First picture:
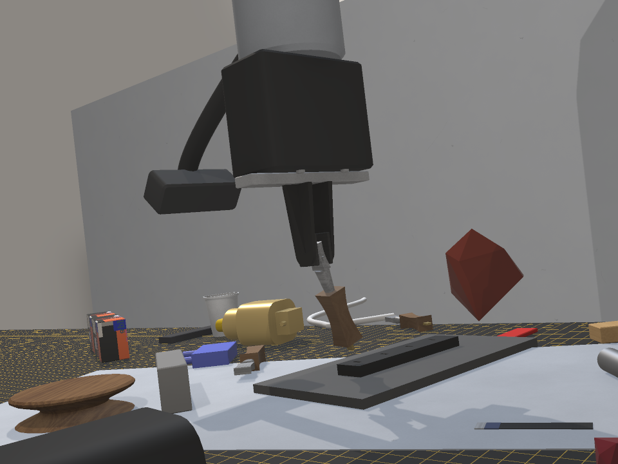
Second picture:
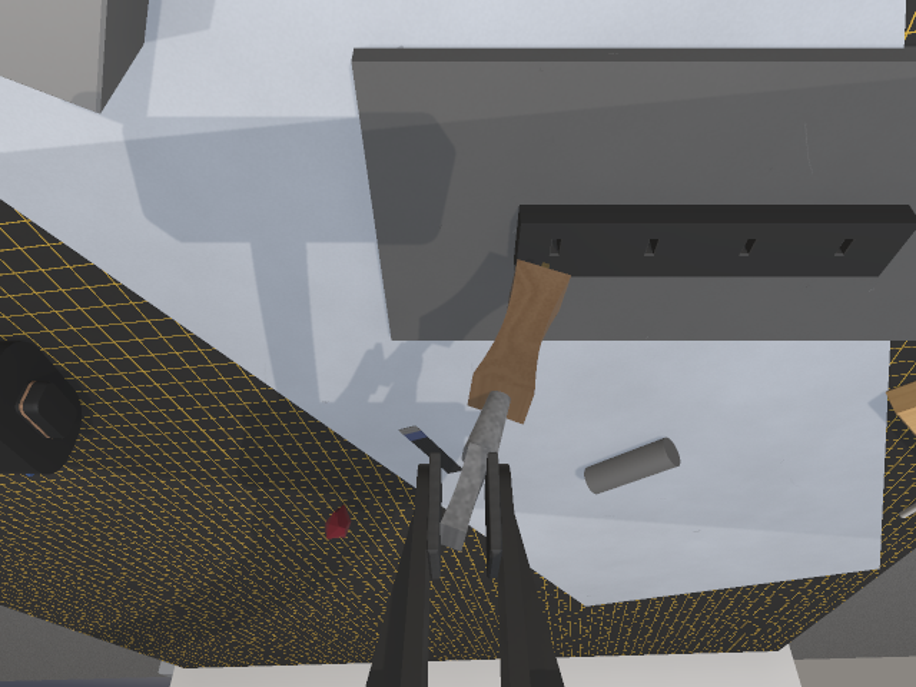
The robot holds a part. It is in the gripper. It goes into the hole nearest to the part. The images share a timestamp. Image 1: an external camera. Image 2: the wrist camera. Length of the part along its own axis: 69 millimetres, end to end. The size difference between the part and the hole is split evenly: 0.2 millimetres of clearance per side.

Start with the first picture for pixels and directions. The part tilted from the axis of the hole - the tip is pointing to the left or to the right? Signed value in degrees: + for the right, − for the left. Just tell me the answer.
12.6

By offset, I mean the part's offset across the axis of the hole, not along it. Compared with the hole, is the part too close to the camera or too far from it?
Too close

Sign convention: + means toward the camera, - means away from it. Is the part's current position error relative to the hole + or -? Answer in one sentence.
The error is +.

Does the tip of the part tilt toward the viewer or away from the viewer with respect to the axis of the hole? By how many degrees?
Away, 14.1°

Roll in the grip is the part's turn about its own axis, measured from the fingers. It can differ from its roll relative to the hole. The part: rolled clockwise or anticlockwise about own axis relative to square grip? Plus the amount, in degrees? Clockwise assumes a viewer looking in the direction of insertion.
Clockwise, 4.6°
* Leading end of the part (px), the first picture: [351, 349]
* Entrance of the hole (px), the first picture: [357, 361]
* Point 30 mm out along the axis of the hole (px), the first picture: [351, 311]
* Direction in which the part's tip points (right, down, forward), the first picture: [0.34, 0.92, 0.21]
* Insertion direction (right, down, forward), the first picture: [0.12, 0.99, -0.02]
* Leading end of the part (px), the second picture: [544, 269]
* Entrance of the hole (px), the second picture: [555, 247]
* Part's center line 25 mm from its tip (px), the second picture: [516, 349]
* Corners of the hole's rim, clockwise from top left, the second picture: [552, 239], [561, 239], [558, 254], [550, 254]
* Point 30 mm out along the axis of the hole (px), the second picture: [568, 342]
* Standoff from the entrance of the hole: 8.0 mm
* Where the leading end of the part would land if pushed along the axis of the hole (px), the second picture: [541, 246]
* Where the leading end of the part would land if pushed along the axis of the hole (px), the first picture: [352, 362]
